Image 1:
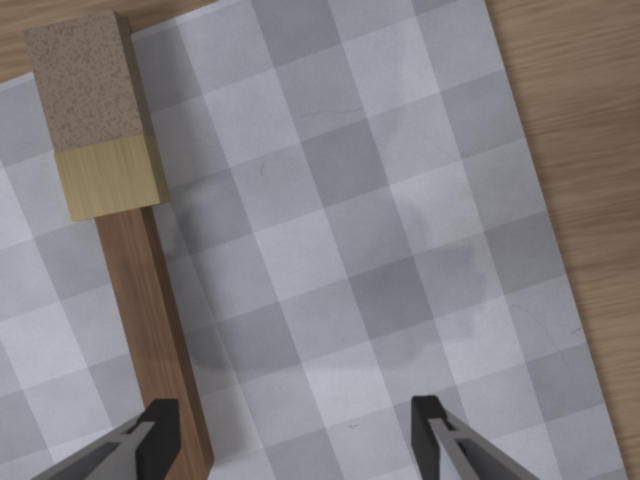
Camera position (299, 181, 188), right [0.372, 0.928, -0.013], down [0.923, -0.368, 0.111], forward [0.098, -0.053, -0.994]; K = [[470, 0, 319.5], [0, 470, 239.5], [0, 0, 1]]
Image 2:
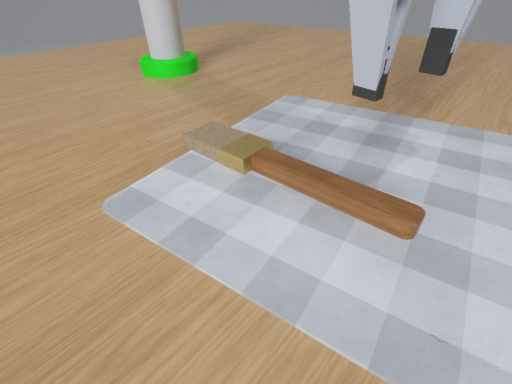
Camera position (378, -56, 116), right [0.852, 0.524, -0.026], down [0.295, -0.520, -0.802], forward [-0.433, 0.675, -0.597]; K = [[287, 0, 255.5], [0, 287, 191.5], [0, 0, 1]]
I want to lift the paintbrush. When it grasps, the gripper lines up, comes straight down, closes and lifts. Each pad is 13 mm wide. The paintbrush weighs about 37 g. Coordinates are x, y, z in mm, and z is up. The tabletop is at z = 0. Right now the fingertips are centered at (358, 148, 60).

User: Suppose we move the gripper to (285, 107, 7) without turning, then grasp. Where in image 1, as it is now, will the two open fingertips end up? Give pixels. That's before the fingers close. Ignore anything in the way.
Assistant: (51, 227) and (220, 224)

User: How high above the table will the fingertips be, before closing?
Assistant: 7 mm

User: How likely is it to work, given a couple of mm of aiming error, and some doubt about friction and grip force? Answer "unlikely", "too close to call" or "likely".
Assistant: likely
